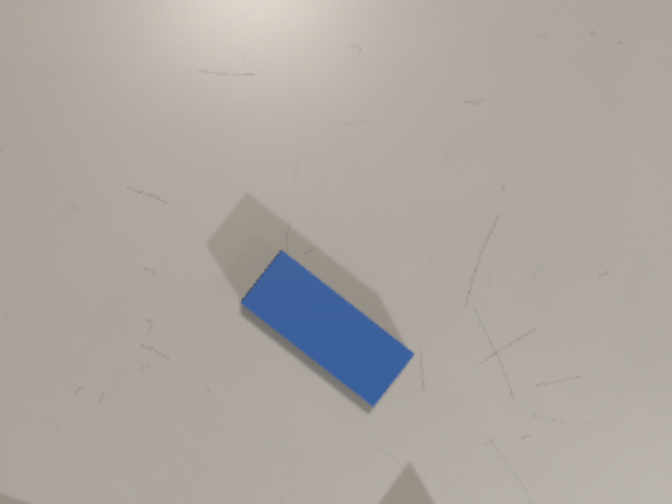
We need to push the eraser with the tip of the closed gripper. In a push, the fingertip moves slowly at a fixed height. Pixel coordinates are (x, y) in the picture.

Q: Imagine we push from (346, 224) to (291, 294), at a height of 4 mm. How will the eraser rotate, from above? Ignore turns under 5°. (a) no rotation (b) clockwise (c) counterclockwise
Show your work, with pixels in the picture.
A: In the picture, it goes mostly down.
The center of mass is at (326, 326).
The push's line passes left of the center of mass.
Pushing down, left of the center of mass, turns it counterclockwise.
Answer: c
